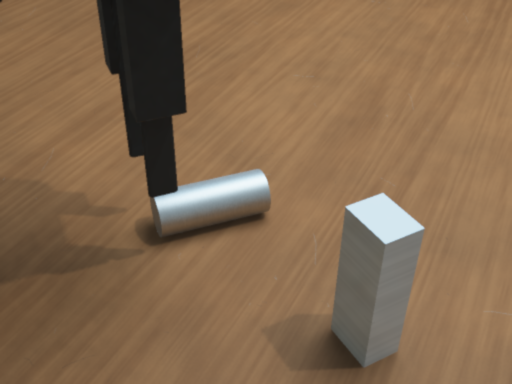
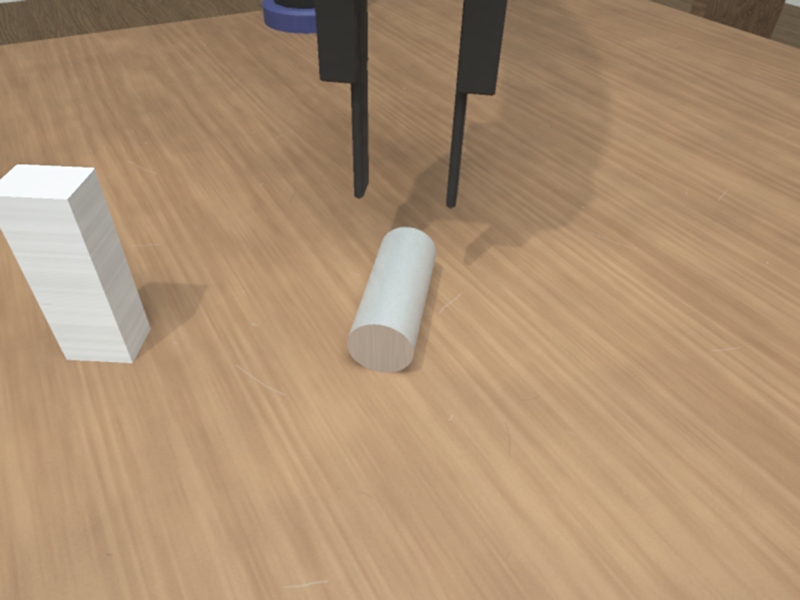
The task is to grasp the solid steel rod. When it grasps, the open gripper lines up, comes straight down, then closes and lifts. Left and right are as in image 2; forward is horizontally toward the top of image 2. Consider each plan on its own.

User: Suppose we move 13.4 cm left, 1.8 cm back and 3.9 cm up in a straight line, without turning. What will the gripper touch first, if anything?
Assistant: Nothing

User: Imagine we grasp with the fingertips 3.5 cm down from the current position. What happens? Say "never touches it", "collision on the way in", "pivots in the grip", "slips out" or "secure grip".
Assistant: secure grip

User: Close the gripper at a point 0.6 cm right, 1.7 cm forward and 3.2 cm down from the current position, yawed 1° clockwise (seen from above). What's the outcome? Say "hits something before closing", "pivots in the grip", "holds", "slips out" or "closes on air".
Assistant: closes on air

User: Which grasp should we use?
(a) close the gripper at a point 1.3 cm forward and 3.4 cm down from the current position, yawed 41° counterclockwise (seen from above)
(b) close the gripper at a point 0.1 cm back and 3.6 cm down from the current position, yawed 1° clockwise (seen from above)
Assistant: (b)

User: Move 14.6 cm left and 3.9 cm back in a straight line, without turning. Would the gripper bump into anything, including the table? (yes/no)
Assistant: yes

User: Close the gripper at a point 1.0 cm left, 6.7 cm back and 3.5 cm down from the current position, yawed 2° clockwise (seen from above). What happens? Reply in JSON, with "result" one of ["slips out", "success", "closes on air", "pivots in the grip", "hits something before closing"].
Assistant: {"result": "success"}

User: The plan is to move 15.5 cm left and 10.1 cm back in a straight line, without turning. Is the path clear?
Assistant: No

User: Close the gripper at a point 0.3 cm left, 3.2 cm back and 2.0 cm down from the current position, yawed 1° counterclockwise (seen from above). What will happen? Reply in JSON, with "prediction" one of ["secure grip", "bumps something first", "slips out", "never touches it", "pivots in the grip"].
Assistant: {"prediction": "slips out"}

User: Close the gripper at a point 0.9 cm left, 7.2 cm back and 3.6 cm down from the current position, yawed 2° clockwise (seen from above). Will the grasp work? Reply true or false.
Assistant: true

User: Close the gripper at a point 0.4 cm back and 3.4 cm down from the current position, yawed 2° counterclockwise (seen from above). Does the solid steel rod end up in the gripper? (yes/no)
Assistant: yes
